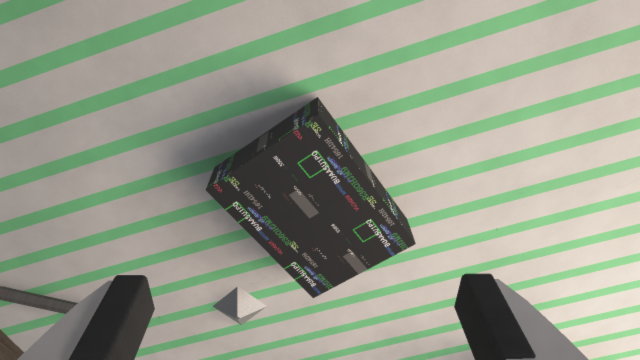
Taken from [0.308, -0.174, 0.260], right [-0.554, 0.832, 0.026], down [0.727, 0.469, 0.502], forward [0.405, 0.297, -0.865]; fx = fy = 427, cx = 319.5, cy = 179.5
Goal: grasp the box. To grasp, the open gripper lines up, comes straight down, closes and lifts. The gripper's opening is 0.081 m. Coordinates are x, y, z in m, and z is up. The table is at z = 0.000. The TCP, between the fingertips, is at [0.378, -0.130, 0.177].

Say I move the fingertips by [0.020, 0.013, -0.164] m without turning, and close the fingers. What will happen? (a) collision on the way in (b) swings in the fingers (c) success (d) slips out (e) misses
d

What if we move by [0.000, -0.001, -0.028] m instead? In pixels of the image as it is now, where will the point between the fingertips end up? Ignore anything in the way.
[303, 227]

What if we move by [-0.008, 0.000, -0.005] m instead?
[323, 259]

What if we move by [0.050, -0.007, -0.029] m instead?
[215, 311]

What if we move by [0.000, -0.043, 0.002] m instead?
[151, 225]

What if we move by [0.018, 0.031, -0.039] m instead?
[348, 278]

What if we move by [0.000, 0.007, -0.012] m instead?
[327, 272]
